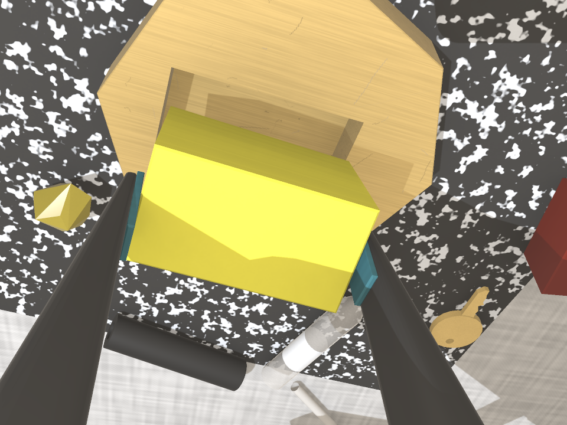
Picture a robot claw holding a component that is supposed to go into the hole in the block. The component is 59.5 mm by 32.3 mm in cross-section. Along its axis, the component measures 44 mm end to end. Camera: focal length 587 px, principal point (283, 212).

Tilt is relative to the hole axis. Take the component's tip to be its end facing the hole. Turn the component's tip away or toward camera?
toward

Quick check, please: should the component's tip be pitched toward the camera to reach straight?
Yes

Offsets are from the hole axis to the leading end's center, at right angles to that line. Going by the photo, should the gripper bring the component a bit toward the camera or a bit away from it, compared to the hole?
A bit toward the camera, 6.1 mm.

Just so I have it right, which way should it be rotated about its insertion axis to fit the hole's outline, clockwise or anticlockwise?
Anticlockwise

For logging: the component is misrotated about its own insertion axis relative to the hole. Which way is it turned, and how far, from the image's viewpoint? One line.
clockwise 2 degrees

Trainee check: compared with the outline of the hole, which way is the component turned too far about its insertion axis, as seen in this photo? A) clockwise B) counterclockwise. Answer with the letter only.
A

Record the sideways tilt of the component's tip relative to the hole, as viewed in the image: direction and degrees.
Left, 3°

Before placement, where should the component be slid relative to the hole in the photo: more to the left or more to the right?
It should be slid more to the right.

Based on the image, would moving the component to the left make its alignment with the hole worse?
Yes

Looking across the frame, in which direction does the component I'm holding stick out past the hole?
To the left.
